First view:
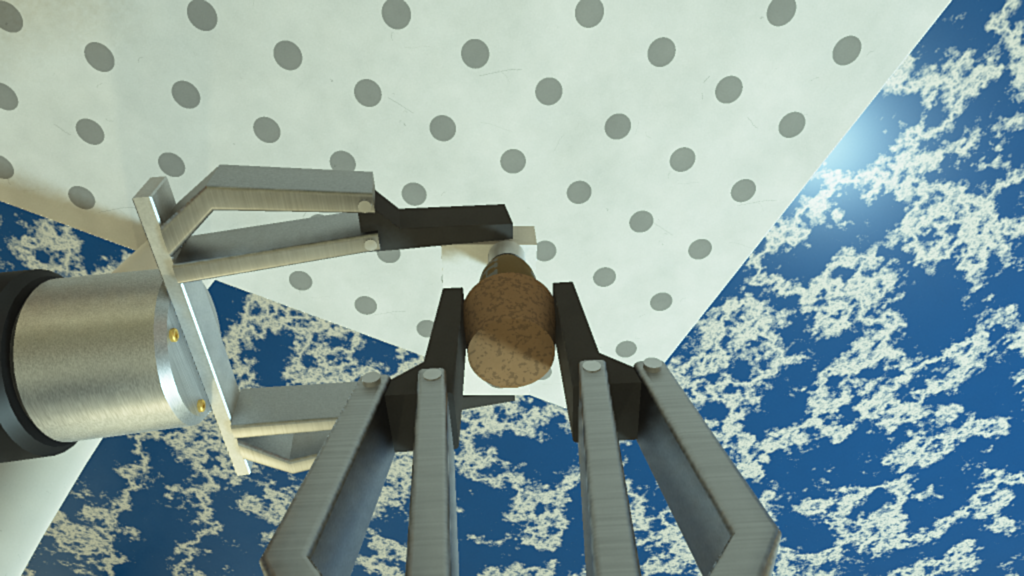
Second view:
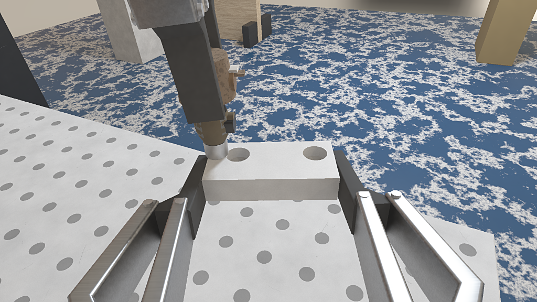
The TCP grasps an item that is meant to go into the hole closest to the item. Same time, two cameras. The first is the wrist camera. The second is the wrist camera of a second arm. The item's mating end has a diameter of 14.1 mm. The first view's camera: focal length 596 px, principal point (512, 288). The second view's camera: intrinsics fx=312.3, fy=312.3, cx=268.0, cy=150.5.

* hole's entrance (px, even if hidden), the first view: (502, 284)
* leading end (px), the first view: (506, 256)
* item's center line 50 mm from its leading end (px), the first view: (510, 334)
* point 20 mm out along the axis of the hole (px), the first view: (503, 313)
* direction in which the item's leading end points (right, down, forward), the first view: [-0.03, -0.53, 0.85]
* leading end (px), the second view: (217, 153)
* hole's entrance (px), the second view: (237, 154)
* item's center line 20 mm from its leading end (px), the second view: (212, 125)
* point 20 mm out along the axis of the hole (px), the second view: (234, 126)
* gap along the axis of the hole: 0.2 mm
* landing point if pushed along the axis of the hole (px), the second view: (217, 153)
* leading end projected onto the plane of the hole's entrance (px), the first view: (506, 256)
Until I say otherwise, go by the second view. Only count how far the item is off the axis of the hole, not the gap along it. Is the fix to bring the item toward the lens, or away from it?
Toward the lens, 3.9 mm.
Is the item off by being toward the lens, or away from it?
Away from the lens, 3.9 mm.
